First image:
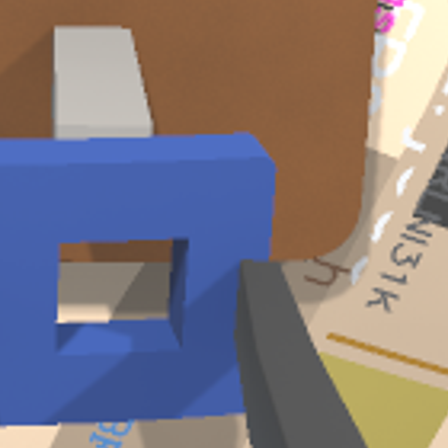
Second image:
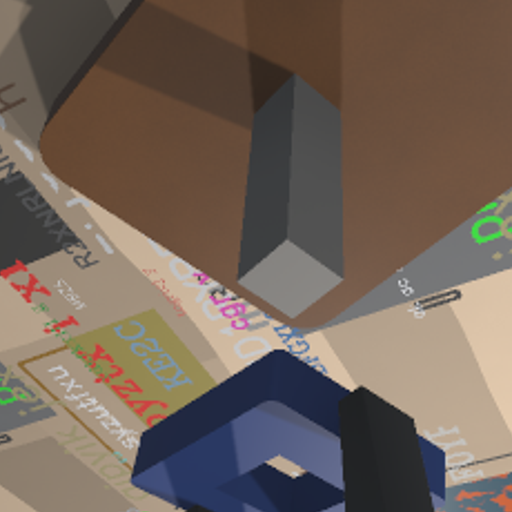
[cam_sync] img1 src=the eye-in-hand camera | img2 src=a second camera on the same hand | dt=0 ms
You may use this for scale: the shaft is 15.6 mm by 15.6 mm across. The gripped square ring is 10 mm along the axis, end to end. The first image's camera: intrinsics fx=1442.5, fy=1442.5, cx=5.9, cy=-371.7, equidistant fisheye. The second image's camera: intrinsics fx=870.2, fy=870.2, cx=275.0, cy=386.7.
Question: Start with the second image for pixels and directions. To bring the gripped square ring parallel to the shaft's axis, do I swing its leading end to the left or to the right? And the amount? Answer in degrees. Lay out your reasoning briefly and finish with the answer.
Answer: Leading end at (290, 443)
10 mm back along its center line: (284, 493)
If it were straight, that would be at (288, 491)
The difference has a component of 4.4 px to the left
At about 5.95 px/mm, that's 4.4 / 5.95 = 0.7 mm
Its tail end leans asin(0.7 / 10) = 4° that way, so its leading end points to the right
So: left, 4°
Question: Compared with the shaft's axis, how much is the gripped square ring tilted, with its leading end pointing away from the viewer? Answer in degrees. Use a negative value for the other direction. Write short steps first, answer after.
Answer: If it were straight, the gripped square ring would be seen about 53° from end-on
It's seen about 58° from end-on
Its tail end leans 58 - 53 = 5° away from the viewer, so its leading end points toward the viewer
So: -5
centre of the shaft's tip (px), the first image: (102, 169)
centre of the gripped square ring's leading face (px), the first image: (110, 267)
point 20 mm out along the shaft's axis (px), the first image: (108, 215)
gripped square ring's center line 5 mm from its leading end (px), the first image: (116, 282)
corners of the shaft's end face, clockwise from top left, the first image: (56, 125), (152, 126), (148, 213), (53, 212)
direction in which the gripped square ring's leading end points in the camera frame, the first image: [-0.09, 0.00, 1.00]
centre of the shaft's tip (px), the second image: (290, 280)
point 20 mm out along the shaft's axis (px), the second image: (286, 352)
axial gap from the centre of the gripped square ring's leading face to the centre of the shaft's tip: 41.6 mm
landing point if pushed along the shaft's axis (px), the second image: (296, 281)
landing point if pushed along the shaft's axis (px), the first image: (99, 163)
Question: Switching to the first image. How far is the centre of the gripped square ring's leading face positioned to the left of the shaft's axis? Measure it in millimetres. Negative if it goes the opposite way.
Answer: 0.5
